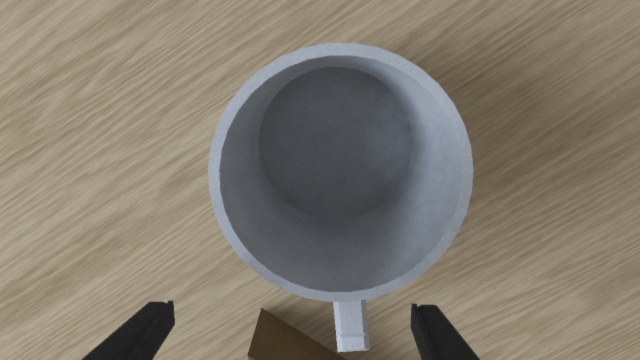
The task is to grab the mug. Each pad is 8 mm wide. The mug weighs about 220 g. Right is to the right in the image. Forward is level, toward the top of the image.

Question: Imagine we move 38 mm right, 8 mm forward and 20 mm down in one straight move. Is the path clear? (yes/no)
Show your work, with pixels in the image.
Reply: Path of the gripper's tip: (292, 313) to (408, 262)
Height above the table: 96 mm to 76 mm
After 28 mm, a finger hits the mug at (259, 273).
Answer: no
